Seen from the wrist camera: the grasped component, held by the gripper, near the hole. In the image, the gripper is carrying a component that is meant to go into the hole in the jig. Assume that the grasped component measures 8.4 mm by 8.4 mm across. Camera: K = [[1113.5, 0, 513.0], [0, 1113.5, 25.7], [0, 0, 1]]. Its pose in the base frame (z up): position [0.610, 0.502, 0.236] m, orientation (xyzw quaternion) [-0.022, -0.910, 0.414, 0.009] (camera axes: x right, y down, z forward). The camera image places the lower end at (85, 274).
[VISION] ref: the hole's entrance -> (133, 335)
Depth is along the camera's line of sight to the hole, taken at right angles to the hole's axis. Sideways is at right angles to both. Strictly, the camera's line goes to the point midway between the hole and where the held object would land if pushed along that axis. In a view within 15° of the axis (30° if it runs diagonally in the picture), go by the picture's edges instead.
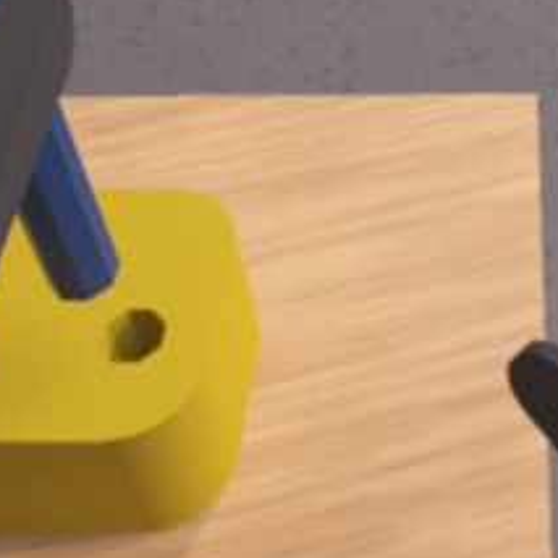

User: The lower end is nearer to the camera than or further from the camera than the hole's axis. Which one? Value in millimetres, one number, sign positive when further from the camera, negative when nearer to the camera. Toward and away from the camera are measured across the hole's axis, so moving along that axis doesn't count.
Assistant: -4.1

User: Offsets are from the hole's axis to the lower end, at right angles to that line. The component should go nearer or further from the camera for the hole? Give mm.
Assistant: Further, 4.1 mm.

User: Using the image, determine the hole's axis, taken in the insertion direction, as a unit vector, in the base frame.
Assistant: [0.00, 0.00, -1.00]

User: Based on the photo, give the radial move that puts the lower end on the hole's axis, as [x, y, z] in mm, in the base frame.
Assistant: [-0.4, -4.9, 0.0]

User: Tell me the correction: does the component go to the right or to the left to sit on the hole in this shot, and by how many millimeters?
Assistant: To the right, 2.7 millimeters

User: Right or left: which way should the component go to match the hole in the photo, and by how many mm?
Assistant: Right, 2.7 mm

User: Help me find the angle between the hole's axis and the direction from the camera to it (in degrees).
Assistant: 37.6

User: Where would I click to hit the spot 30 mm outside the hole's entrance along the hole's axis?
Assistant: (80, 203)

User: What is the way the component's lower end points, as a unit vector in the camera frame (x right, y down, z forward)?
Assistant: [0.00, 0.75, 0.66]

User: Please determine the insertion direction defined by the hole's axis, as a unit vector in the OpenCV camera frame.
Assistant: [0.00, 0.75, 0.66]

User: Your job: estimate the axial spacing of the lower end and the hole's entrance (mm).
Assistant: 21.5

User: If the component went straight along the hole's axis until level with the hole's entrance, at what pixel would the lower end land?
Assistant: (123, 365)

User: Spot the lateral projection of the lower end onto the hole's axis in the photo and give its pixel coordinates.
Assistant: (96, 244)
